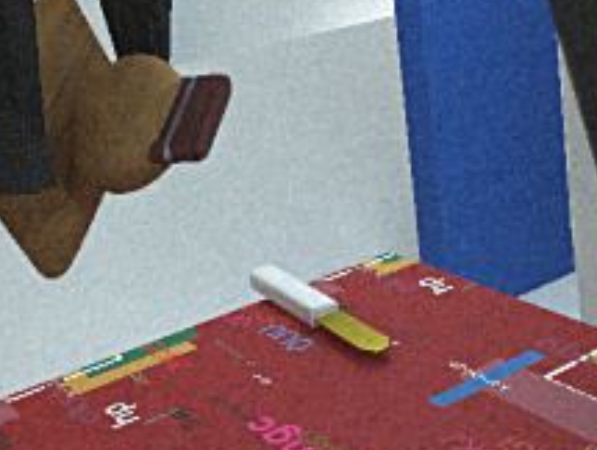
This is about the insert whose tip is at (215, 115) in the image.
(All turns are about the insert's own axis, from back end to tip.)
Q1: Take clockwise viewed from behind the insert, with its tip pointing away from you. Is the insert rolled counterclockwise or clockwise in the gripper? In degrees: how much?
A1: 30 degrees clockwise
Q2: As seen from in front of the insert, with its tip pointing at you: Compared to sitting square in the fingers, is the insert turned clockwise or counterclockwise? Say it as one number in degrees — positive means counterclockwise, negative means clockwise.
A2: 30
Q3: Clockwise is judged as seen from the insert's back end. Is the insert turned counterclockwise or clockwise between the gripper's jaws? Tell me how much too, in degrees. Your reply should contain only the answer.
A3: 30 degrees clockwise
